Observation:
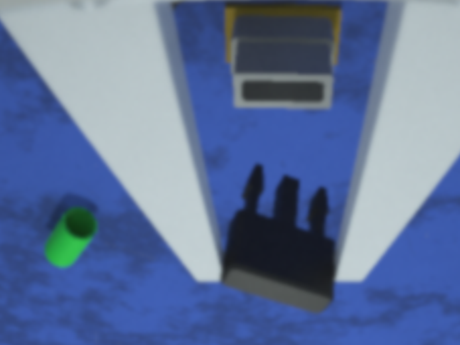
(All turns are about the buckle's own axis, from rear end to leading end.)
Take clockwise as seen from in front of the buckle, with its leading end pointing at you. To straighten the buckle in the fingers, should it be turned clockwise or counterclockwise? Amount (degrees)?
23° clockwise
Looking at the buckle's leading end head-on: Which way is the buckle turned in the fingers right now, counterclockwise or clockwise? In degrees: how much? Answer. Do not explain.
23° counterclockwise
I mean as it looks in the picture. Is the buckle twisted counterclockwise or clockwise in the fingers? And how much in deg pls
23° clockwise
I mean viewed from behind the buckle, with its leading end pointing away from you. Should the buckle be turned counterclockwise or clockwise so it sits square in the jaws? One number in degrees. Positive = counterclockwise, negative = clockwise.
23
